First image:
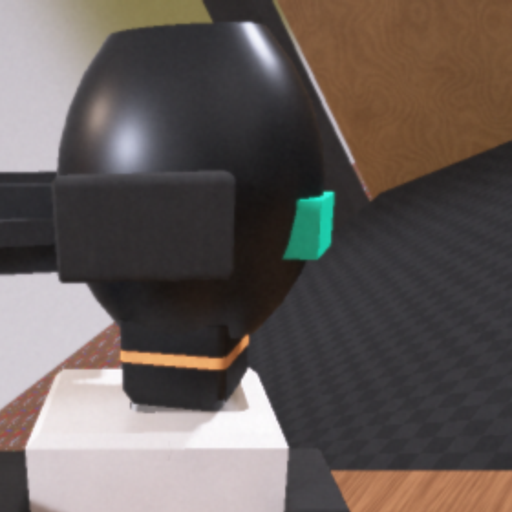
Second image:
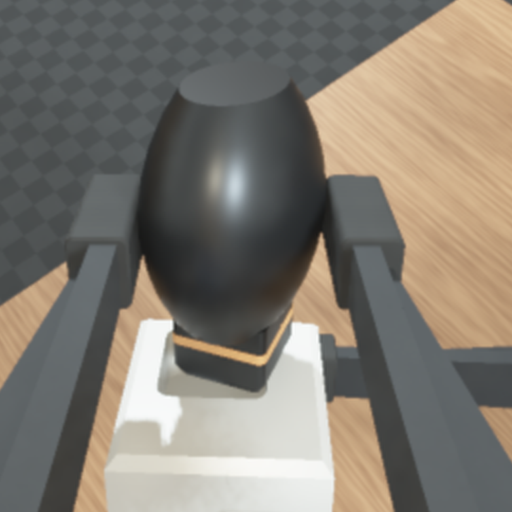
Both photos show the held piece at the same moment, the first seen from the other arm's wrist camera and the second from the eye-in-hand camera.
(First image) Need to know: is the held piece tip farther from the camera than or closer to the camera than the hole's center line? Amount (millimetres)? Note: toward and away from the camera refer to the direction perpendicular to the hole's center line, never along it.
4.4 mm closer
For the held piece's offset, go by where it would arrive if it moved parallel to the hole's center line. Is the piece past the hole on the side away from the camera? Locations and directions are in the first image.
No
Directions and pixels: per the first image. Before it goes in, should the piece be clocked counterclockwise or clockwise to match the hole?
counterclockwise
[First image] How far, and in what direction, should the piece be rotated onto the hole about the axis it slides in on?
20 degrees counterclockwise
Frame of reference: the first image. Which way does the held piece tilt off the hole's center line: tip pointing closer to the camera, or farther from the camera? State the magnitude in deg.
0 degrees
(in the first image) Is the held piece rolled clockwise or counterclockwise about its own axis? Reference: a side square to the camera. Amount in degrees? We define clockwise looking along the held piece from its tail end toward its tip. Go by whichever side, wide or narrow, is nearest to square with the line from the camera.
17 degrees clockwise
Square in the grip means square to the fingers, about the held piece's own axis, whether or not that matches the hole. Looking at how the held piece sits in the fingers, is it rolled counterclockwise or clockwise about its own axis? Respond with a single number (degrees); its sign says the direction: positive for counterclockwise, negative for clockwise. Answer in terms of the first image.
-21
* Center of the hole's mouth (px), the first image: (187, 392)
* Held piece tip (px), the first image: (186, 393)
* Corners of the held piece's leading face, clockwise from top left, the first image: (129, 403), (159, 376), (240, 383), (218, 412)
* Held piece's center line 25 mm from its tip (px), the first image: (186, 262)
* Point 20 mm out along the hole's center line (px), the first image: (188, 292)
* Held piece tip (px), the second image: (234, 357)
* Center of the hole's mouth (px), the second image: (213, 361)
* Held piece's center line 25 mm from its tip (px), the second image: (234, 257)
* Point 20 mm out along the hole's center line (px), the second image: (213, 281)
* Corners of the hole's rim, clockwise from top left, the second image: (167, 327), (266, 330), (267, 399), (154, 396)
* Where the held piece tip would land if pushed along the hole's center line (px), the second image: (234, 362)
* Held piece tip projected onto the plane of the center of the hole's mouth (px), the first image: (186, 399)
